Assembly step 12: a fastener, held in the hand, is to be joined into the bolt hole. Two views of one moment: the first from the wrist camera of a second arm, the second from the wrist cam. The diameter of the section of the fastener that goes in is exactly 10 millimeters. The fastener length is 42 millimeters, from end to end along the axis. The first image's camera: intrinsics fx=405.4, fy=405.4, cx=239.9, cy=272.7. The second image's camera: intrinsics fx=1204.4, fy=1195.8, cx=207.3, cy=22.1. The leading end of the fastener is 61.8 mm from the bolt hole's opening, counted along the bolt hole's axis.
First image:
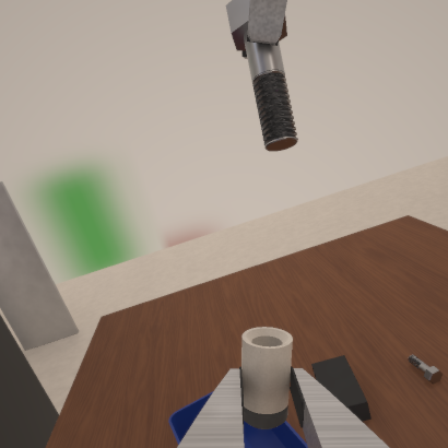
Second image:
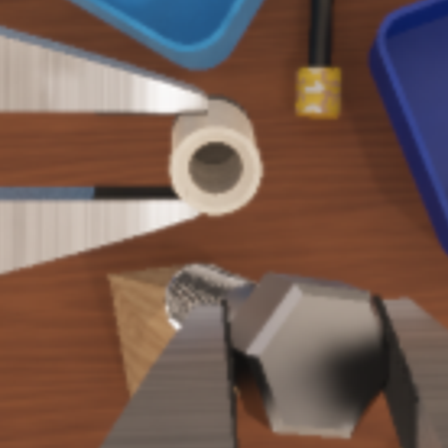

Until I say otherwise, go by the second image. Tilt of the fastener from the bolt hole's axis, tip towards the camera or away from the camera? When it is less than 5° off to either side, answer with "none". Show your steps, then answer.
Tip at [197, 298]
30 mm back along its center line: [282, 340]
If it were straight, that would be at [200, 396]
The difference has a component of 42.2 px towards the camera
At about 8.2 px/mm, that's 42.2 / 8.2 = 5.1 mm
Its back end leans asin(5.1 / 30) = 10° that way, so its tip points away from the camera
Answer: Away

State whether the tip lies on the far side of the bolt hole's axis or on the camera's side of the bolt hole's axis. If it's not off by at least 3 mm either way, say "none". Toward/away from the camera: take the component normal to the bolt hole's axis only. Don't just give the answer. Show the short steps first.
The second image: tip at [197, 298], bolt hole at [216, 170]
The first image: tip at [281, 145], bolt hole at [267, 337]
Let g be the gap along the axis, d the offset away from the second image's camera, and s the offset to the right in the second image
s ≈ -4.5 mm
In the second image it looks 17.2 mm out along the axis: 0.27 g + 0.96 d + 0.03 s = 17.2
In the first image it looks 54.4 mm out along the axis: 0.91 g + 0.08 d + 0.41 s = 54.4
Solving: g = 61.7 mm, d = 0.7 mm
Answer: none

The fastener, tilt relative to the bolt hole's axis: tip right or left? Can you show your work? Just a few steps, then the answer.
Tip at [197, 298]
30 mm back along its center line: [282, 340]
If it were straight, that would be at [200, 396]
The difference has a component of 85.5 px right
At about 8.74 px/mm, that's 85.5 / 8.74 = 9.8 mm
Its back end leans asin(9.8 / 30) = 19° that way, so its tip points left
Answer: Left
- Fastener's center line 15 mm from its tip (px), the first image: [271, 94]
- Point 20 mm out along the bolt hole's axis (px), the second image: [219, 202]
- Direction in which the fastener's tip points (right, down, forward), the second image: [-0.33, 0.05, 0.94]
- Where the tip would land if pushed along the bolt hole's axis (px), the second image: [192, 175]
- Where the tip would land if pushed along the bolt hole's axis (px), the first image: [271, 342]
